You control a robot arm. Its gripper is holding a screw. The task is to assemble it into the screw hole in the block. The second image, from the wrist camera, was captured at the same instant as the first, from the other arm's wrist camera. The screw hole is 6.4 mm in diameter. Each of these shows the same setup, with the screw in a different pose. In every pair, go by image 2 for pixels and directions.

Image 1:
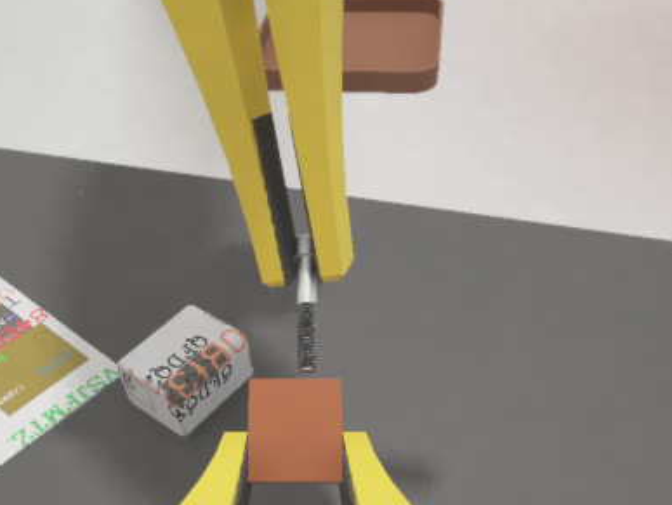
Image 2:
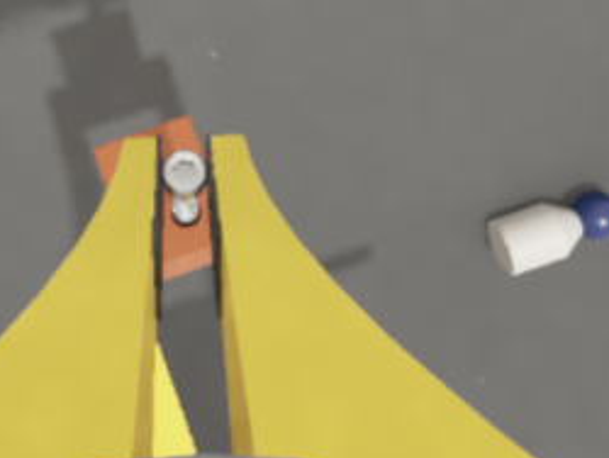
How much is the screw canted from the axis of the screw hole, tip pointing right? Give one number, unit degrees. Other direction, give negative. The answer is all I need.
0

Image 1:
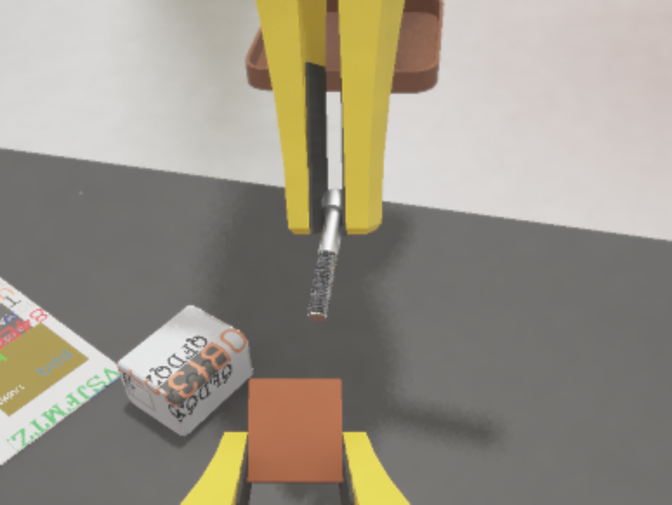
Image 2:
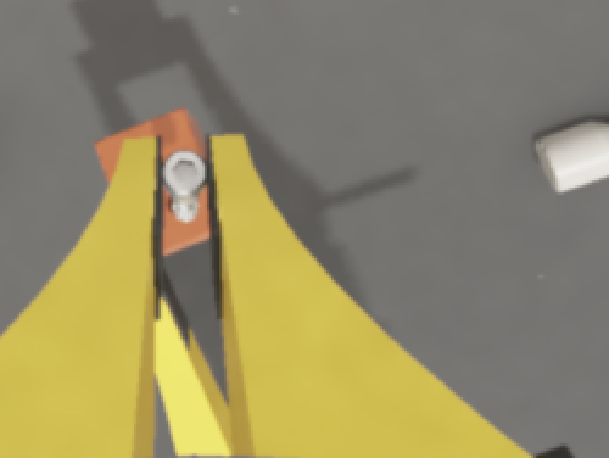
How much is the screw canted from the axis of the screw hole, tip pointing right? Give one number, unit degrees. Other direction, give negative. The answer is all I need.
-7

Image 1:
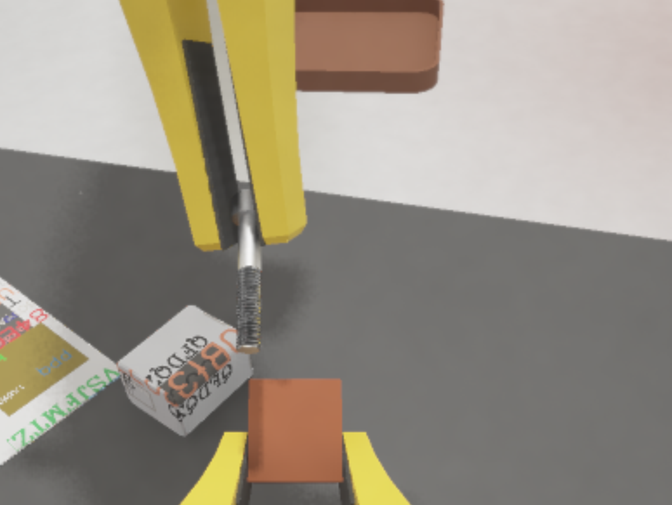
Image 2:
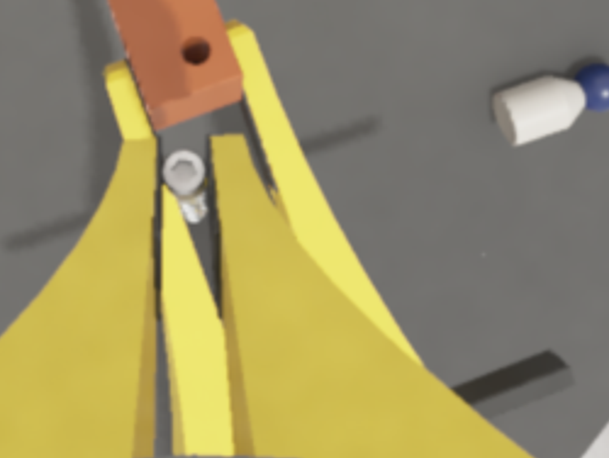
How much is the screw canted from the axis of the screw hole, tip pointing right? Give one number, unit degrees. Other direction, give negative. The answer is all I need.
2

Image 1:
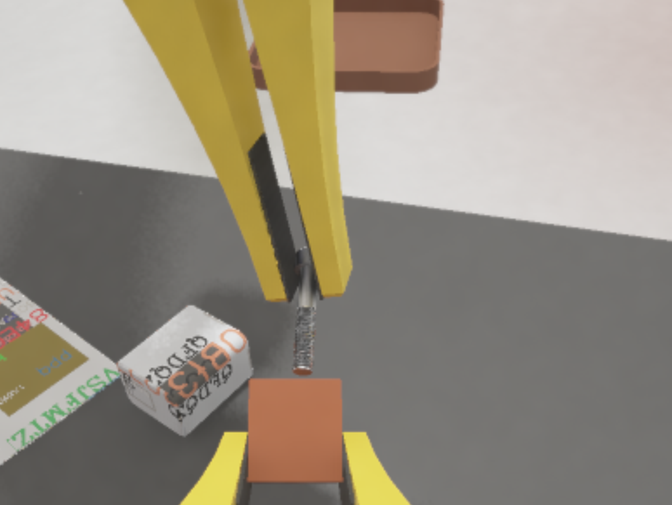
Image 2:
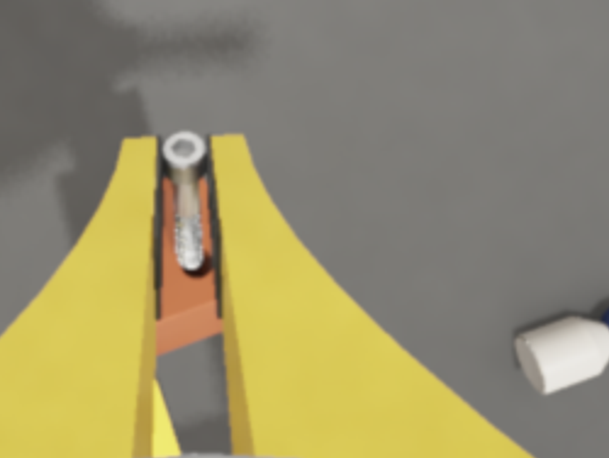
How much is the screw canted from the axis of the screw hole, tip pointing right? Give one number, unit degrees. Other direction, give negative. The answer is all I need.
0
